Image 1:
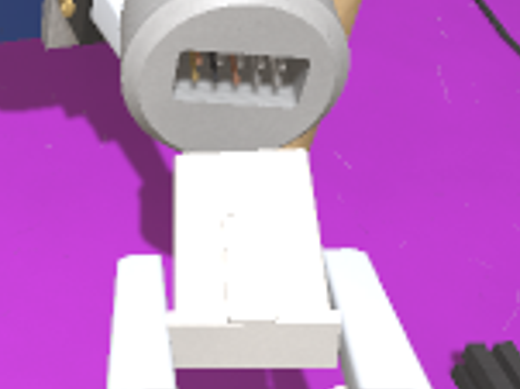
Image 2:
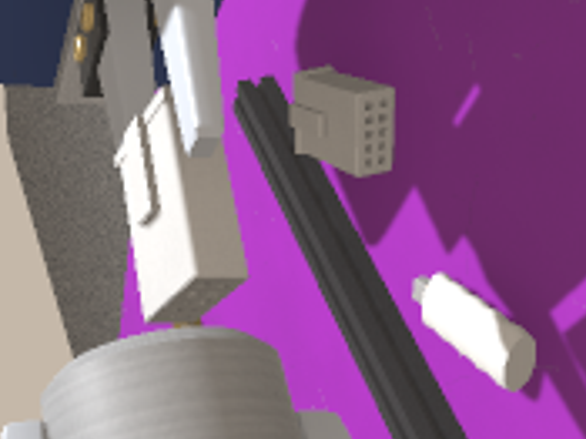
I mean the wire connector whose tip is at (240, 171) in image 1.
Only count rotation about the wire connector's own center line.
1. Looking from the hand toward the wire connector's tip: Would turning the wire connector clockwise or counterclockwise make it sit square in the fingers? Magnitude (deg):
clockwise, 6.8 deg
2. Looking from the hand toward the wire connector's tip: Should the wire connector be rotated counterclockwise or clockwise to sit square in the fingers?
clockwise
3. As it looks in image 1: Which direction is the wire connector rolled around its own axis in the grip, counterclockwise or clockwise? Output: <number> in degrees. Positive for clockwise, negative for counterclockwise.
-6.8
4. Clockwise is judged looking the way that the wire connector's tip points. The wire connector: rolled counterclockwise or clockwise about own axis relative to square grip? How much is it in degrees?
counterclockwise, 6.8 deg
